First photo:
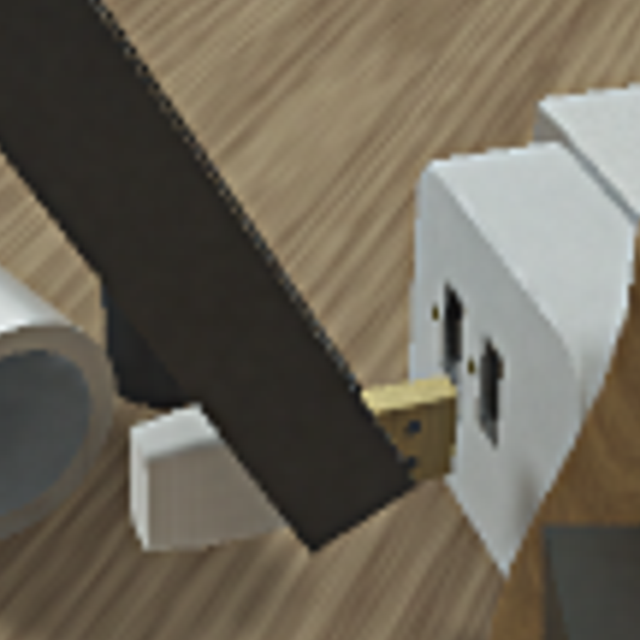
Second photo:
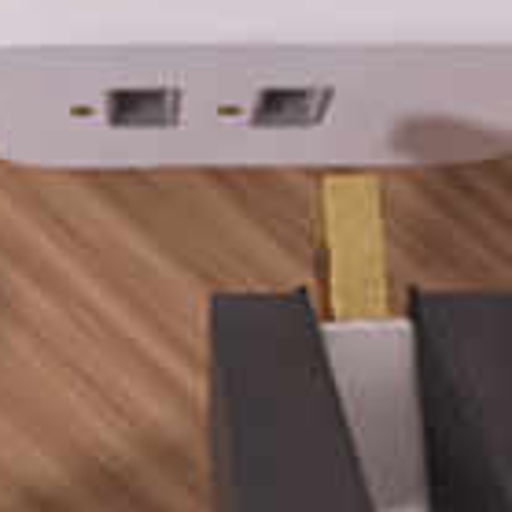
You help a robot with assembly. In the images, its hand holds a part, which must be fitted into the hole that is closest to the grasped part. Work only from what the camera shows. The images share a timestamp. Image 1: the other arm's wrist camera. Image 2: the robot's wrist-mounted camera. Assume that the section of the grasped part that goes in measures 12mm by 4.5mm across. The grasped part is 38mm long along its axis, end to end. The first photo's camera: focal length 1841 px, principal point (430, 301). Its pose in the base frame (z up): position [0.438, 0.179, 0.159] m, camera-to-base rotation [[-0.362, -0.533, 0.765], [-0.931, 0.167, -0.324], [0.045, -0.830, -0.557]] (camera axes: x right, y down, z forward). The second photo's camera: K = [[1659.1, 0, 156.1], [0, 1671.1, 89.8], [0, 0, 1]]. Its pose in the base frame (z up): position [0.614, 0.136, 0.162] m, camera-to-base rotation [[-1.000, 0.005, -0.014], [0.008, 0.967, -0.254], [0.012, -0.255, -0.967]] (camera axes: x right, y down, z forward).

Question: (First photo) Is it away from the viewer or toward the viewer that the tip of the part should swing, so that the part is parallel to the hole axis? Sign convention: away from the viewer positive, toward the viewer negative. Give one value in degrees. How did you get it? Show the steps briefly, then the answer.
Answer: If it were straight, the part would be seen about 71° from end-on
It's seen about 69° from end-on
Its tail end leans 71 - 69 = 2° toward the viewer, so its tip points away from the viewer
So: -2
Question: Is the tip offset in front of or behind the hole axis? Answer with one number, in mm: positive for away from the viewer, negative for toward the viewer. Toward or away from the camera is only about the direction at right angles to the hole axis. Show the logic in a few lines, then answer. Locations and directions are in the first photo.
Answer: The first photo: tip at (449, 424), hole at (490, 391)
The second photo: tip at (342, 189), hole at (290, 107)
Let g be the gap along the axis, d the offset away from the first photo's camera, and s the offset downward in the first photo
s ≈ 3.0 mm
In the first photo it looks 5.5 mm out along the axis: 0.94 g + 0.35 d = 5.5
In the second photo it looks 4.1 mm across the axis (right is positive): -0.83 d + 0.56 s = 4.1
Solving: g = 6.9 mm, d = -2.9 mm
So: -2.9
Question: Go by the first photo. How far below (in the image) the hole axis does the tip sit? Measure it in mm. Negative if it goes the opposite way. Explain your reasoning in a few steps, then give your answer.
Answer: Tip at (449, 424), hole at (490, 391)
Gap along the axis ≈ 6.9 mm
Pushed straight in, it lands at (503, 413)
Its miss has a component of 24.7 px toward the bottom of the picture
Scale that way ≈ 8.31 px/mm
Offset = 24.7 / 8.31 = 3.0 mm
So: 3.0
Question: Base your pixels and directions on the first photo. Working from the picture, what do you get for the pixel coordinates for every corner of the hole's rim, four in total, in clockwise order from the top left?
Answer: (485, 338), (501, 361), (494, 443), (479, 420)
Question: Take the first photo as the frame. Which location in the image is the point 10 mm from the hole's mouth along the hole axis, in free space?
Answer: (413, 406)
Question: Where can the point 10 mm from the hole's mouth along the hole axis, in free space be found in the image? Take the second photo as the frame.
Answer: (293, 225)
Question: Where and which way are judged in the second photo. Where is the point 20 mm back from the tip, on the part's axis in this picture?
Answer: (362, 434)
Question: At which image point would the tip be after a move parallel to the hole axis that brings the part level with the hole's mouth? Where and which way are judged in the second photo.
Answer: (339, 108)
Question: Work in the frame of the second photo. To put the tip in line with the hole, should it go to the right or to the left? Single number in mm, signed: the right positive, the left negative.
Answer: -4.1
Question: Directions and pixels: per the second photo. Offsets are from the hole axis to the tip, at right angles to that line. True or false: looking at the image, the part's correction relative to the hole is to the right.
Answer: False
